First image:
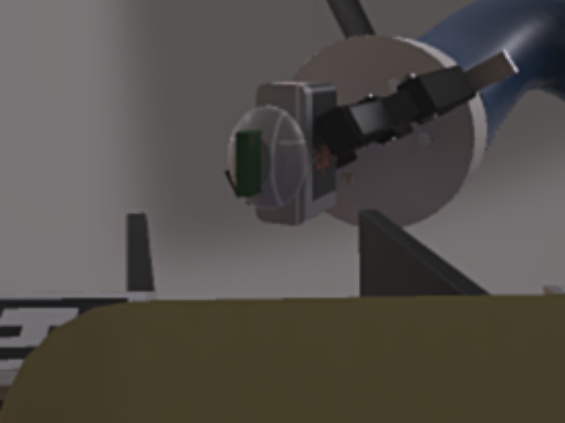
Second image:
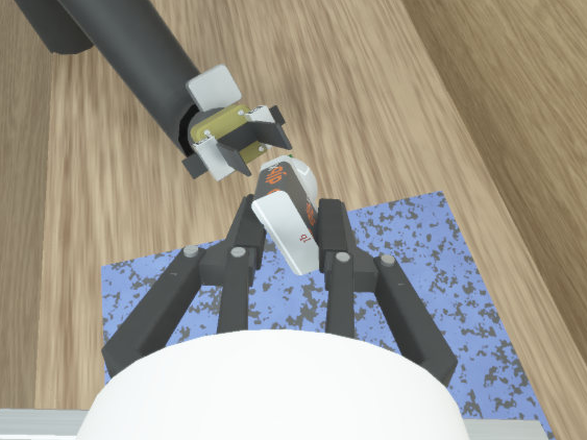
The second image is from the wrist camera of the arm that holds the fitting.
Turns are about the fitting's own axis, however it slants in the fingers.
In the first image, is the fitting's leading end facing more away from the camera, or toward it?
Toward

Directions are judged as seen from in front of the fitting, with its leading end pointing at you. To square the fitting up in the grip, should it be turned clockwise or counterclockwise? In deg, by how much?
29.3° counterclockwise
